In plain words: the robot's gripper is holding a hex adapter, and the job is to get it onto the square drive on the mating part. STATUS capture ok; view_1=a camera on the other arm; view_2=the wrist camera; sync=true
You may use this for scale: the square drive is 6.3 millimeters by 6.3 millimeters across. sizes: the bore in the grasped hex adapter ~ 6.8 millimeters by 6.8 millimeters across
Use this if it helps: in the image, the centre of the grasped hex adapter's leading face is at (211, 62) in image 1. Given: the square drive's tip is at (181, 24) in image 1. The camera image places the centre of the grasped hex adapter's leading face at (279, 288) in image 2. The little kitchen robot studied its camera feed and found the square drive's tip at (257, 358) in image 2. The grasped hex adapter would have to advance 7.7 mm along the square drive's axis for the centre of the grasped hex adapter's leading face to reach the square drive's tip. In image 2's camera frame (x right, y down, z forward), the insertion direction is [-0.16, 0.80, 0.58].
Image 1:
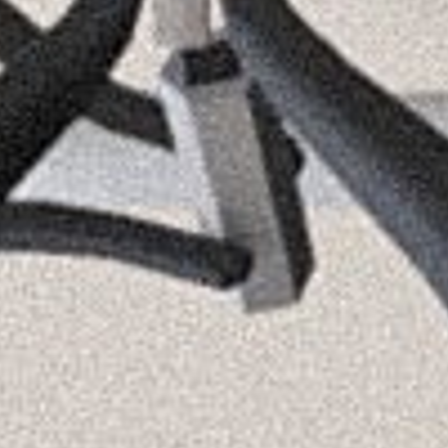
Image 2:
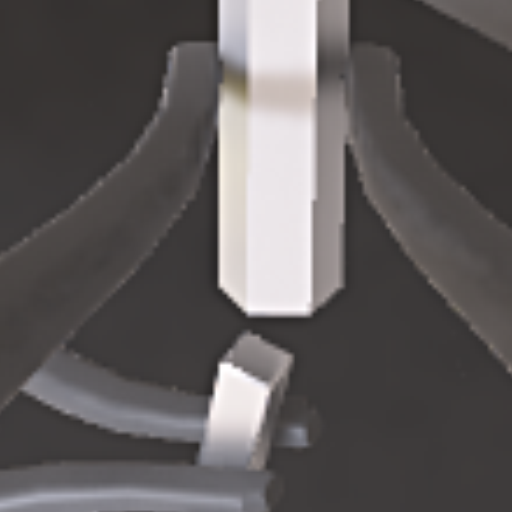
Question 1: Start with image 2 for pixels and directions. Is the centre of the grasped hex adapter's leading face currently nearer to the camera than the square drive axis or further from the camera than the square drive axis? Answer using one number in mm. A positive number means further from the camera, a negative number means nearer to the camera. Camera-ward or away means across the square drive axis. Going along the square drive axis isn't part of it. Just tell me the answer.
3.6
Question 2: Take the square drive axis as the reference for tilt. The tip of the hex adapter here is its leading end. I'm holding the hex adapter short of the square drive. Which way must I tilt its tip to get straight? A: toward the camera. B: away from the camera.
B
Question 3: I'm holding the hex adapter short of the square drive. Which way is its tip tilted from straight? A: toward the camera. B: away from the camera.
A
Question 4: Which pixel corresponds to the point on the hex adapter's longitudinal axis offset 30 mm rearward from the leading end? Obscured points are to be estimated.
(283, 30)
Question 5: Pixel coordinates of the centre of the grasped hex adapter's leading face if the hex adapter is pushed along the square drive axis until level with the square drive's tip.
(267, 335)
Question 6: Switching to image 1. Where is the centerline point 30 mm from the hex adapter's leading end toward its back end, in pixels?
(254, 229)
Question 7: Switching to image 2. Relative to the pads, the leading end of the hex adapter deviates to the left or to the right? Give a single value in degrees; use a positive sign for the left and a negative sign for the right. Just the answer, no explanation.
0
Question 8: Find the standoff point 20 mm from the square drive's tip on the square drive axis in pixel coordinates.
(289, 229)
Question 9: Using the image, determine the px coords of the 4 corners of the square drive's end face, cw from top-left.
(247, 332), (289, 354), (268, 385), (224, 362)
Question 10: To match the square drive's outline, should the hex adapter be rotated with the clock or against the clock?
against
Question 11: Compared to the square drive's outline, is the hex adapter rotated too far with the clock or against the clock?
with
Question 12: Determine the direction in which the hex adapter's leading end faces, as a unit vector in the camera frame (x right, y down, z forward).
[-0.01, 0.95, 0.32]
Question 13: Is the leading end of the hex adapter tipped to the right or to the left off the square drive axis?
Right
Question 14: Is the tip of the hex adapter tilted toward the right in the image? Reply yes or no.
yes
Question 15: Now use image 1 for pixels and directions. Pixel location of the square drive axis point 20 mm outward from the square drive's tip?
(181, 108)
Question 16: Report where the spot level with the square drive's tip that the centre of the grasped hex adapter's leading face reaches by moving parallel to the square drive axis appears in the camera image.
(212, 28)
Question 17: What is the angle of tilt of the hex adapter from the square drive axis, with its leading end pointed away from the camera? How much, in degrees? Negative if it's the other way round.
16
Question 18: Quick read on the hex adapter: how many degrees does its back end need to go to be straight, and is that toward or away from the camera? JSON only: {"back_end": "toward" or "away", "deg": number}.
{"back_end": "away", "deg": 16}
